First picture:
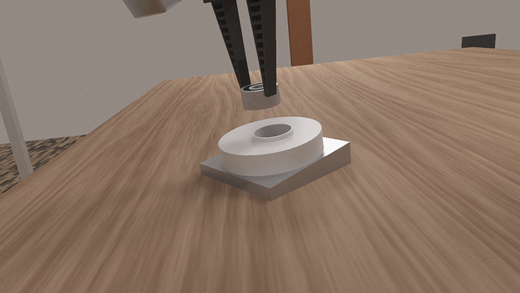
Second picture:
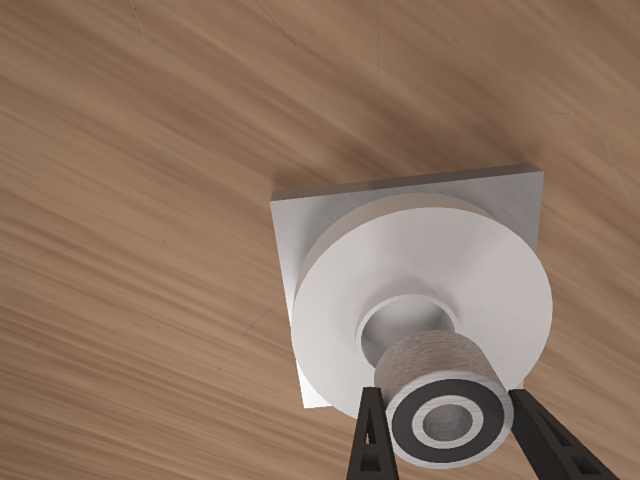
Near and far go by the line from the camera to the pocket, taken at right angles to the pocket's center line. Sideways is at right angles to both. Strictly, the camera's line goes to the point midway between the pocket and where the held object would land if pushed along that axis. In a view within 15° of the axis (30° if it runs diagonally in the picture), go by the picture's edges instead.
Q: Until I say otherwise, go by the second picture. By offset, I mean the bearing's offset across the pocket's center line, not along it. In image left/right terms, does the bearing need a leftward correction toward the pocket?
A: Yes
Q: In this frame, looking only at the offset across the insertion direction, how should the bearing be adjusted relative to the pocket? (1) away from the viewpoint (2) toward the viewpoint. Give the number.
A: 1
